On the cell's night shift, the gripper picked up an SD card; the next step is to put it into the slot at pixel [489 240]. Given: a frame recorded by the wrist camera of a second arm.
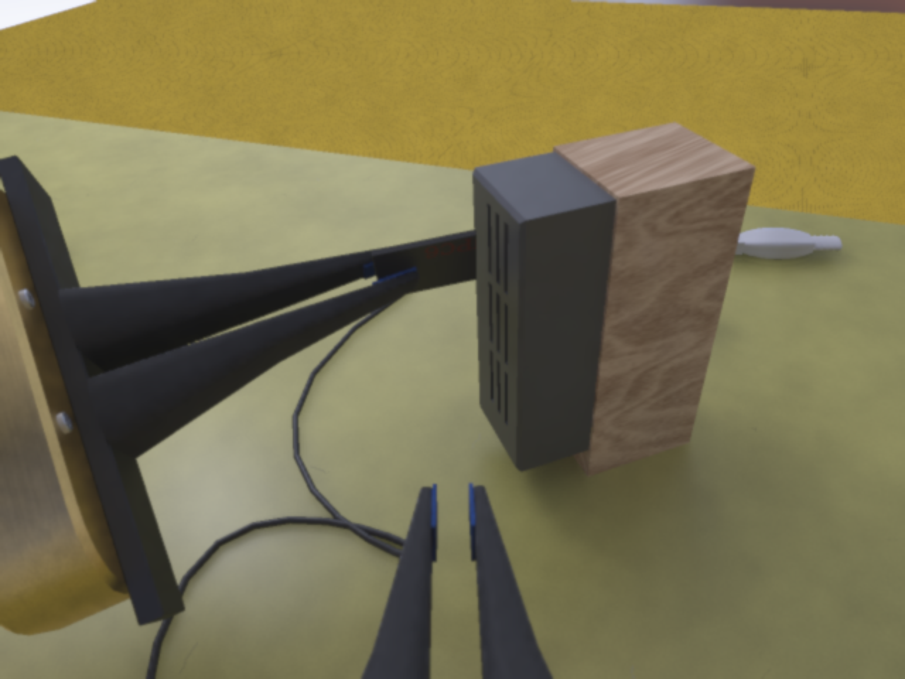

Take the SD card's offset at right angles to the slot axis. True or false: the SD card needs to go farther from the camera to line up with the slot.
False
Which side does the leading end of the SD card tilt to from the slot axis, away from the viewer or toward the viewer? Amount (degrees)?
Toward, 9.2°
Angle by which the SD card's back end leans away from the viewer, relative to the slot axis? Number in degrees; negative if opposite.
9.2
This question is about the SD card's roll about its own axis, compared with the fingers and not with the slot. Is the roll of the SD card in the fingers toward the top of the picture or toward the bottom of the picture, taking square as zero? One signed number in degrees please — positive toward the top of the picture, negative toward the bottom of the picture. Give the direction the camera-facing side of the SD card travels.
13.6
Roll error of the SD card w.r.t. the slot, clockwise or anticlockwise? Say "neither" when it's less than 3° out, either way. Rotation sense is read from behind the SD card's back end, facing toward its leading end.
Clockwise
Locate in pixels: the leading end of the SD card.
[475, 255]
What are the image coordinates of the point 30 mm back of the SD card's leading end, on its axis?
[382, 274]
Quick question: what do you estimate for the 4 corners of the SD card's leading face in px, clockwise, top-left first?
[475, 229], [476, 234], [476, 279], [474, 274]
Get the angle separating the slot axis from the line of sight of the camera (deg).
70.9°
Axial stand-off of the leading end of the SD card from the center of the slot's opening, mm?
4.3 mm
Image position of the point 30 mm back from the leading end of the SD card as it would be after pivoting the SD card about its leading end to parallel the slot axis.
[384, 277]
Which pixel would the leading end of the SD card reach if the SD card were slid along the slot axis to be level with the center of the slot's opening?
[488, 252]
